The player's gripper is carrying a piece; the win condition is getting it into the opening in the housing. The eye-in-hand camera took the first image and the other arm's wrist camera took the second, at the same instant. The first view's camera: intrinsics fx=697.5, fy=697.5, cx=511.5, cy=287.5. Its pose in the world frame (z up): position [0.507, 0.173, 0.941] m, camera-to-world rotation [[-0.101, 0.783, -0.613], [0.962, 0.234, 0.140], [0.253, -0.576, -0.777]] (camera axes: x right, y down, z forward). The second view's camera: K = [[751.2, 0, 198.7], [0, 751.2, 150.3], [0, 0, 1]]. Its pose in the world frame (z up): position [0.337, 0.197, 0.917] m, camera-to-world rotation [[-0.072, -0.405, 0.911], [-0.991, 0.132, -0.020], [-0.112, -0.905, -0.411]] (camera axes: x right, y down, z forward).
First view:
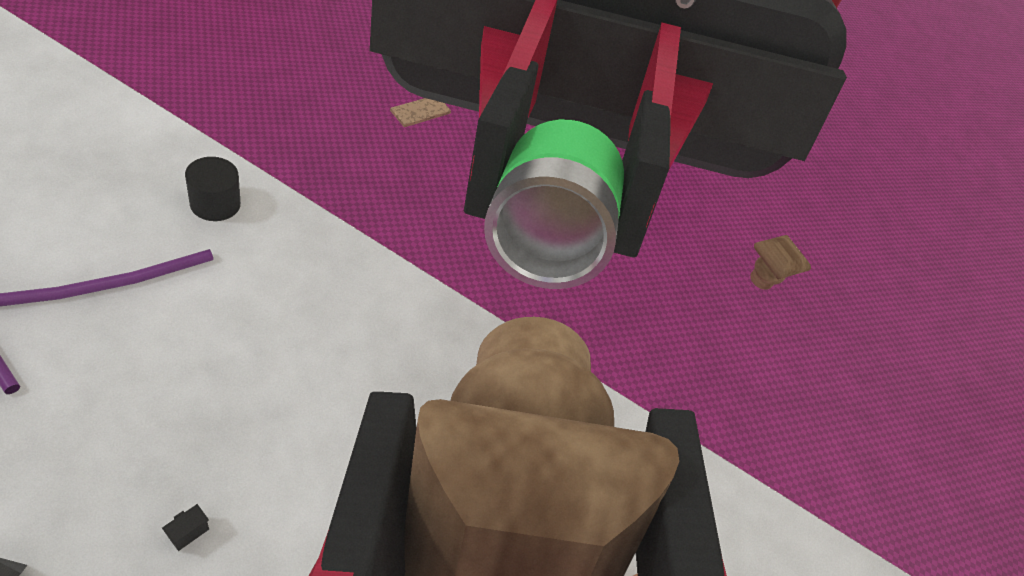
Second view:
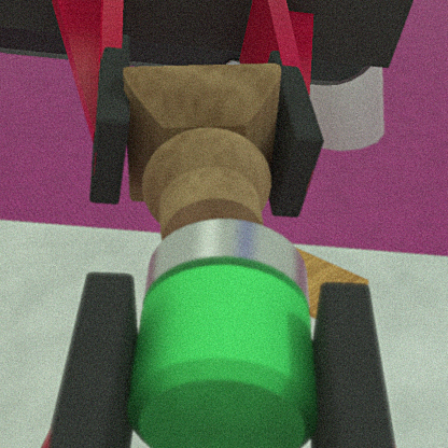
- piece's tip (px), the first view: [534, 357]
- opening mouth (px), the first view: [549, 235]
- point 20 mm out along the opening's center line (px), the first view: [529, 308]
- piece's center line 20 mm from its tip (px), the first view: [528, 459]
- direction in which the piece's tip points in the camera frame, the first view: [0.06, -0.61, 0.79]
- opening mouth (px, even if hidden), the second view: [226, 277]
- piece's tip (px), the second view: [212, 235]
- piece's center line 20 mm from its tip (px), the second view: [203, 161]
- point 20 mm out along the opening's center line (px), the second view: [230, 187]
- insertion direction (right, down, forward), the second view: [-0.06, 0.61, -0.79]
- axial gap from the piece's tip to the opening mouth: 19 mm
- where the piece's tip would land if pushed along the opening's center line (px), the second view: [207, 323]
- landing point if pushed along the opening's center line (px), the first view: [551, 285]

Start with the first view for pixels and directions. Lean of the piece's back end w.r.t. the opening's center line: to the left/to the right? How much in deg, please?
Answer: 7 degrees right

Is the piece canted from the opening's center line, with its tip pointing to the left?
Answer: yes

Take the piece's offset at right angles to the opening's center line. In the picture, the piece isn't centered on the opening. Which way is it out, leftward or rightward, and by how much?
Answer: Rightward, 3 mm

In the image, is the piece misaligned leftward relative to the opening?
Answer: No

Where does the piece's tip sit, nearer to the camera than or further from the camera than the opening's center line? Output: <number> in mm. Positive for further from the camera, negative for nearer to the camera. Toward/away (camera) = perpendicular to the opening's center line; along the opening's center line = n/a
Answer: 10

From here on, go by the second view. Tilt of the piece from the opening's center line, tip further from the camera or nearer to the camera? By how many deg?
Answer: 1 degree further

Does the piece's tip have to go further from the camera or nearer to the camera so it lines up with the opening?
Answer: nearer

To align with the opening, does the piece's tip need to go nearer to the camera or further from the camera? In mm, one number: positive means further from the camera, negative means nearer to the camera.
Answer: -10
